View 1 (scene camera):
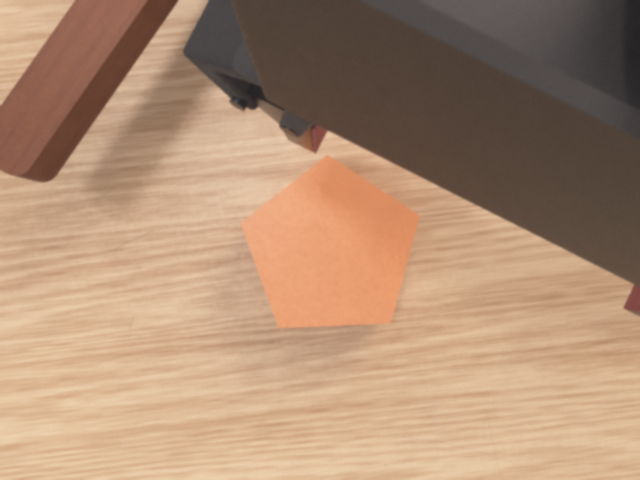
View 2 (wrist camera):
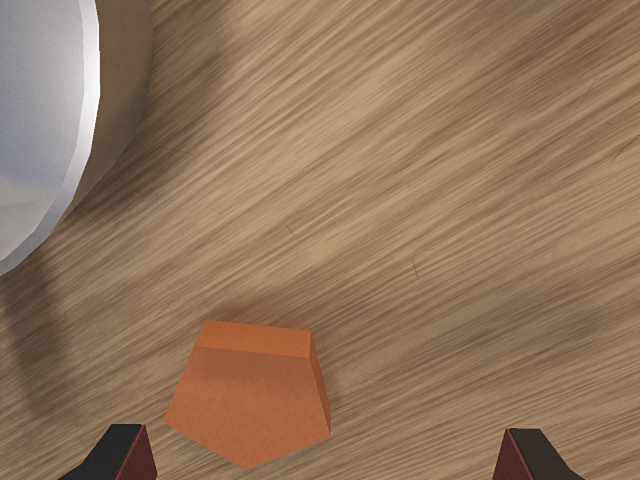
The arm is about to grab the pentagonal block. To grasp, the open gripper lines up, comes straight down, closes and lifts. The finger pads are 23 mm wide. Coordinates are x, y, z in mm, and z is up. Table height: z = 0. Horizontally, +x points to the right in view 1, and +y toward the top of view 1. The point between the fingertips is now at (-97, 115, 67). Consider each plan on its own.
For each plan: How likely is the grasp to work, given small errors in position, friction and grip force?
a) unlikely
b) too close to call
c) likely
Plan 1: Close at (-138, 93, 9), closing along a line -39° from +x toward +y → c
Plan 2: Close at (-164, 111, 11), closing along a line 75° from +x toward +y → c
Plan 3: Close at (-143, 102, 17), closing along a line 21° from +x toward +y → b
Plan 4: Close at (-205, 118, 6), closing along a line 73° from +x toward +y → a
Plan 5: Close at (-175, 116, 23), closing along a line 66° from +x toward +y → a
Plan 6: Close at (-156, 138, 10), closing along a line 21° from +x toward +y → a
